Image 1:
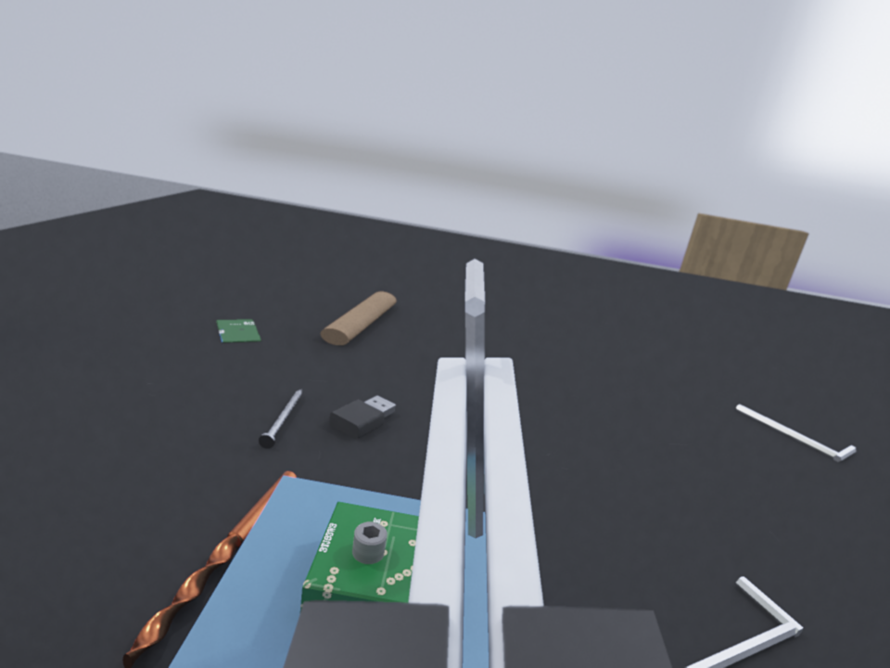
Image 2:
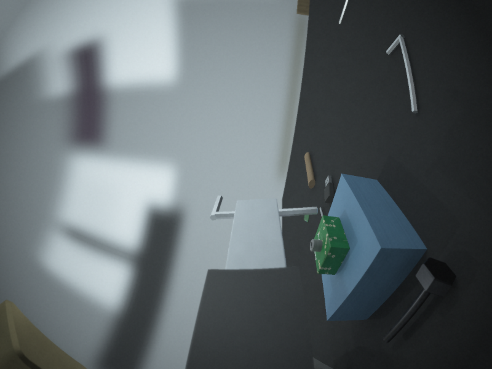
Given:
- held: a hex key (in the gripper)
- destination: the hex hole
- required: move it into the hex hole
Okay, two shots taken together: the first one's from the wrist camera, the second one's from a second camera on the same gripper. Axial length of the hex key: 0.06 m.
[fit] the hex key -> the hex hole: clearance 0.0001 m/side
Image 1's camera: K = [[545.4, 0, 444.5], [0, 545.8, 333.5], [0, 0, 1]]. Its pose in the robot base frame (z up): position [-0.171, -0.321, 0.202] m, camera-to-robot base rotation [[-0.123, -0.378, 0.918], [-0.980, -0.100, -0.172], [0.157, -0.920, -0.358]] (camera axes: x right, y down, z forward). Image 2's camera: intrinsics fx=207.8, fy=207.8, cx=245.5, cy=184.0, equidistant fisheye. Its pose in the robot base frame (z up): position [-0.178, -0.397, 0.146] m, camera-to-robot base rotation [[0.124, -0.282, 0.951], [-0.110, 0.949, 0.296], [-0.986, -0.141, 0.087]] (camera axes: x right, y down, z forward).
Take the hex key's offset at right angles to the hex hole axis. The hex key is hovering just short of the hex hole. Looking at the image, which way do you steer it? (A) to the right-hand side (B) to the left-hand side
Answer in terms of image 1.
B

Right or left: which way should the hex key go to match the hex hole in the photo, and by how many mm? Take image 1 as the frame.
Left, 24.1 mm

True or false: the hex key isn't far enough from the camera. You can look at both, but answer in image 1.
False

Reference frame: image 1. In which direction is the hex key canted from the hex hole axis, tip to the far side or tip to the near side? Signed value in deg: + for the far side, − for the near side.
5.1

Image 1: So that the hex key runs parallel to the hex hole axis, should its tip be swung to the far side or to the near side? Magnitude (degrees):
5.1° to the near side

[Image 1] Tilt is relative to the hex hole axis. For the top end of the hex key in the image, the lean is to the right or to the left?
left

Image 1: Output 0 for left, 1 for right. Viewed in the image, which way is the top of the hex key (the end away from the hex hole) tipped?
0
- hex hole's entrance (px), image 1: (371, 531)
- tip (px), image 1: (475, 532)
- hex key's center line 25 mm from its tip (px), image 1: (475, 445)
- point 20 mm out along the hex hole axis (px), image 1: (381, 459)
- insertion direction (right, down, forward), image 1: [-0.16, 0.92, 0.36]
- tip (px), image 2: (317, 210)
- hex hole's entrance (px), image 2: (311, 245)
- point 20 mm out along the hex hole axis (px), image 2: (279, 241)
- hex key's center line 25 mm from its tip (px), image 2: (273, 213)
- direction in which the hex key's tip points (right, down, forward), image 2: [0.99, -0.06, -0.09]
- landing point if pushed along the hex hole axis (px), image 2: (322, 211)
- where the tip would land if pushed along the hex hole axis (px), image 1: (473, 542)

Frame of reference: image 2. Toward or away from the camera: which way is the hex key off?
Toward the camera
